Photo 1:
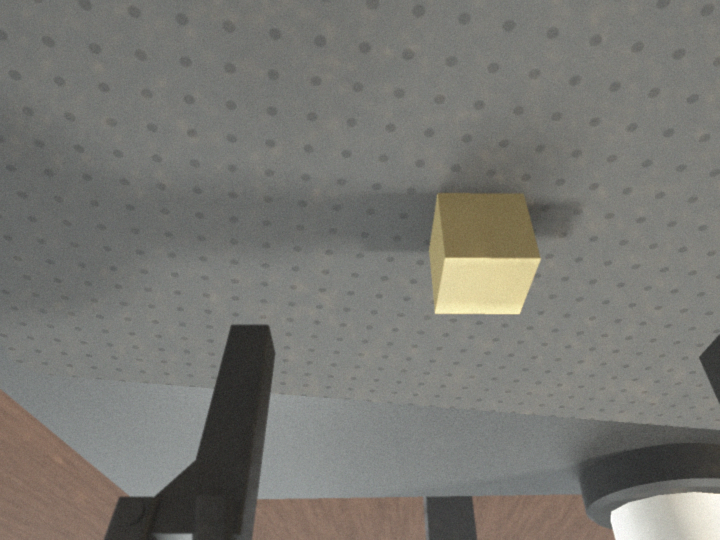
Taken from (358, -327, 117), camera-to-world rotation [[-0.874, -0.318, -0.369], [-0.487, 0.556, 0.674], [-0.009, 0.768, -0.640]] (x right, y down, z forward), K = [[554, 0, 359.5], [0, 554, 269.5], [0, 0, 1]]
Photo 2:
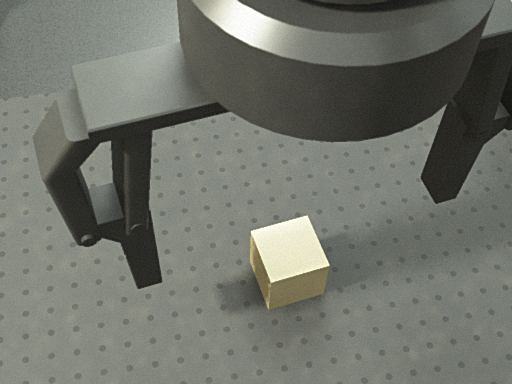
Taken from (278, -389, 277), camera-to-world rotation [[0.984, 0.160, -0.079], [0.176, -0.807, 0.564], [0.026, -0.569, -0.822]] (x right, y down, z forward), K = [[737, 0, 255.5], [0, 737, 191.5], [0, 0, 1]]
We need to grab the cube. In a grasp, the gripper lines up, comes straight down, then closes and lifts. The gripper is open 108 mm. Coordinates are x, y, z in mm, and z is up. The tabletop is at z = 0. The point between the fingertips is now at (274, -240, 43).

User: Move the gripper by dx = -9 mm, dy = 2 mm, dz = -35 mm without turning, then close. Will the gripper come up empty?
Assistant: No

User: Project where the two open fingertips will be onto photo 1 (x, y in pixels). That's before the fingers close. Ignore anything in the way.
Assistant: (312, 250) and (678, 252)

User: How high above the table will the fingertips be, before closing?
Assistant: 8 mm

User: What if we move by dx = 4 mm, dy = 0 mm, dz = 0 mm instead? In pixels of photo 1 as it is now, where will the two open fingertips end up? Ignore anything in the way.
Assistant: (256, 335) and (699, 339)

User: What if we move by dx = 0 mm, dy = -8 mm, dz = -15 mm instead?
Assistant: (290, 275) and (714, 278)

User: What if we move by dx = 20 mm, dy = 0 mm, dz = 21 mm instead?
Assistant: (171, 400) and (689, 405)
